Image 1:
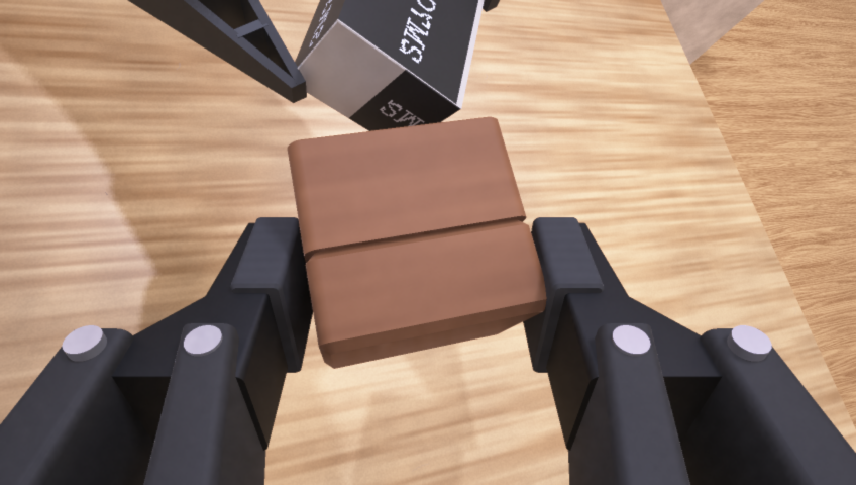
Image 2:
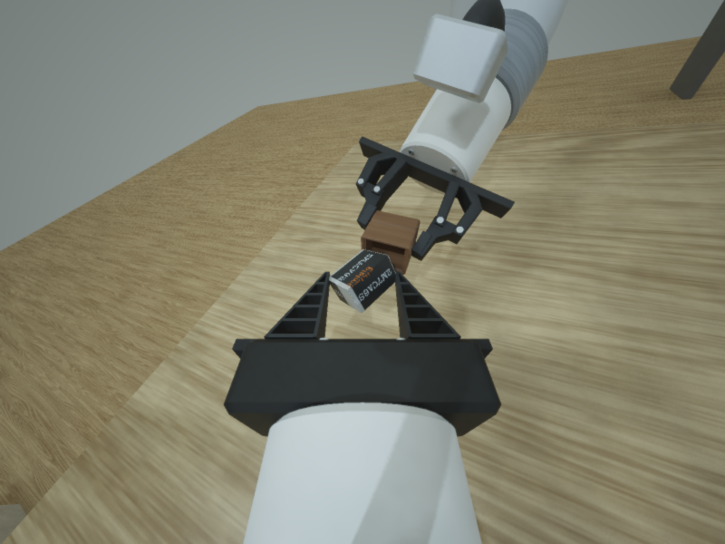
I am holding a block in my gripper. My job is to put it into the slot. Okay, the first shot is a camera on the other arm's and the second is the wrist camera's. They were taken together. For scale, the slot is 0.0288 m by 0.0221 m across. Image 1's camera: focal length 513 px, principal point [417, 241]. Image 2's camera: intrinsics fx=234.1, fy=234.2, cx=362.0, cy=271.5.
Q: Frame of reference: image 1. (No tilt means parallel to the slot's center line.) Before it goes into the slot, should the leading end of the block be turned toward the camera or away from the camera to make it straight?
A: away

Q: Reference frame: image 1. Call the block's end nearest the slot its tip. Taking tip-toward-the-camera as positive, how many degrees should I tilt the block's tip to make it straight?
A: -11 degrees

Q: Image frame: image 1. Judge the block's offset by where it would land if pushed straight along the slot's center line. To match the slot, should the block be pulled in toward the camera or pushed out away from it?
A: Pushed out

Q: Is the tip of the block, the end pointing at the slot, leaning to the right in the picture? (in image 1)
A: No

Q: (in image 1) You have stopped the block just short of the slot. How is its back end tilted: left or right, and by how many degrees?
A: Right, 23°
